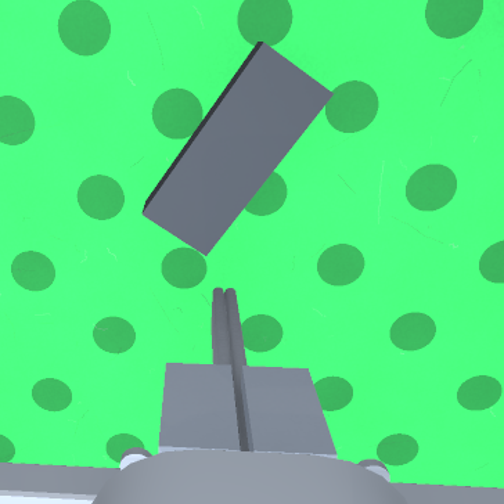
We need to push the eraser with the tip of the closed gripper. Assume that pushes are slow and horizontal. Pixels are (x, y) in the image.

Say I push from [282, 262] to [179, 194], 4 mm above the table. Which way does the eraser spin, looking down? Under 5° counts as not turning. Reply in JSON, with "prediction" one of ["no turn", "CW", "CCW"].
{"prediction": "CW"}
